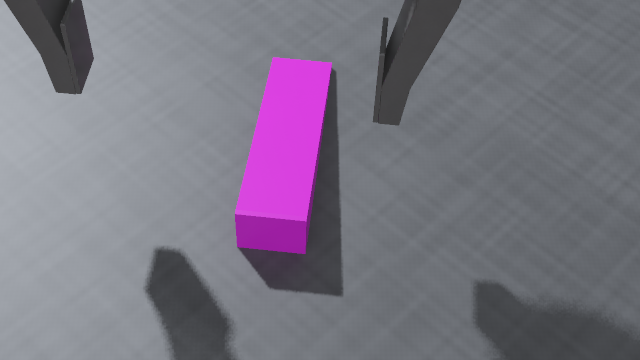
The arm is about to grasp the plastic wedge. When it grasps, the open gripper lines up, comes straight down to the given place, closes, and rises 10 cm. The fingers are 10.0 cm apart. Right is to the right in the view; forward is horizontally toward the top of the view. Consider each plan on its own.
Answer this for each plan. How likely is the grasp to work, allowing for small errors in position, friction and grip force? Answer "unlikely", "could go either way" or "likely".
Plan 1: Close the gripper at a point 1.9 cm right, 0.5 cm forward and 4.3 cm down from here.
likely
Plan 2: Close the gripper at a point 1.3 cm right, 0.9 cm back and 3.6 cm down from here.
could go either way
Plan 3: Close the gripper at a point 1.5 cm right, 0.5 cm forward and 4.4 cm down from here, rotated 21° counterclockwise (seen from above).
likely
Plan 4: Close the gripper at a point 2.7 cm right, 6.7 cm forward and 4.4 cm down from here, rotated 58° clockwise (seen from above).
unlikely
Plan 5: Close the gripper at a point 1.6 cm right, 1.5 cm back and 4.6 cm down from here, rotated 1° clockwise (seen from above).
likely
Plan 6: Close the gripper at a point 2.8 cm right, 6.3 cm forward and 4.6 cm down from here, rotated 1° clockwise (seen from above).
unlikely
